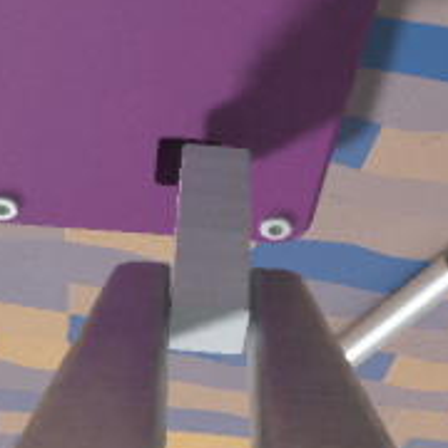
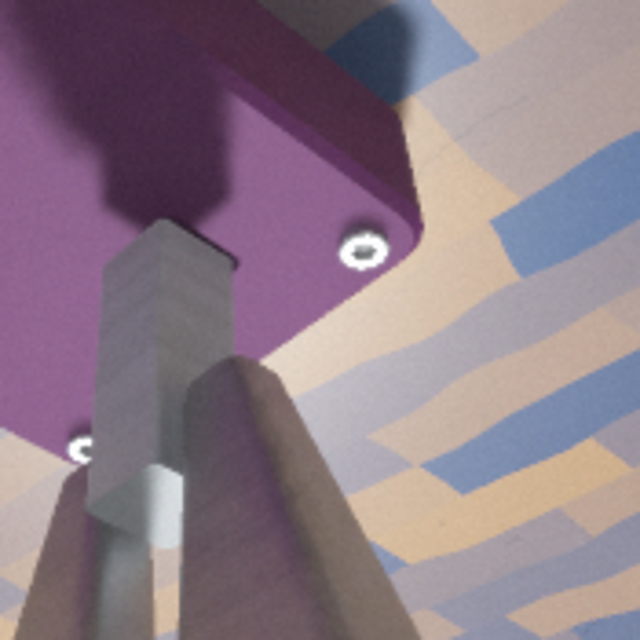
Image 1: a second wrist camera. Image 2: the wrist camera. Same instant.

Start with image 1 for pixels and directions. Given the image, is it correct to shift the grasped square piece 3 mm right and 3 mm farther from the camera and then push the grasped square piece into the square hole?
No. That move goes the wrong way. Tilt the grasped square piece's tail end 2.3° right, pivoting on its leading end. Move the grasped square piece 3 mm left and 3 mm farther from the camera. Then guide it straight in.
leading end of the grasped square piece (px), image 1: (213, 170)
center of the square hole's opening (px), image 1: (190, 163)
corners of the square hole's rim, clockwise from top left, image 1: (158, 136), (228, 141), (219, 189), (153, 184)
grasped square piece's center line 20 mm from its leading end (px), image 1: (208, 294)
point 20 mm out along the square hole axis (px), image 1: (188, 281)
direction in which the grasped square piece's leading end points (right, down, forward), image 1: [0.04, -0.69, 0.72]
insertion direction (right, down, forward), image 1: [0.00, -0.69, 0.72]
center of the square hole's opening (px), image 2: (174, 265)
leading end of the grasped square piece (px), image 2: (167, 265)
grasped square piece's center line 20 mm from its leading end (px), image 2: (162, 454)
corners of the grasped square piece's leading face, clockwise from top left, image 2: (99, 267), (162, 216), (236, 262), (172, 310)
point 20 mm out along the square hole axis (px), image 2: (176, 439)
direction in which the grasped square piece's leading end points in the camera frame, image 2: [0.02, -0.71, 0.70]
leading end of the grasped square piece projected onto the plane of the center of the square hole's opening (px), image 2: (167, 231)
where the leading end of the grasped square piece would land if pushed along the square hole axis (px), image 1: (213, 147)
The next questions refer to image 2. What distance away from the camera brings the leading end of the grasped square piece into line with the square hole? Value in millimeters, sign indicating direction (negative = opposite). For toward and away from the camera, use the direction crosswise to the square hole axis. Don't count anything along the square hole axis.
4
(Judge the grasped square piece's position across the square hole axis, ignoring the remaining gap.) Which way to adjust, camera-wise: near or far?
Far.
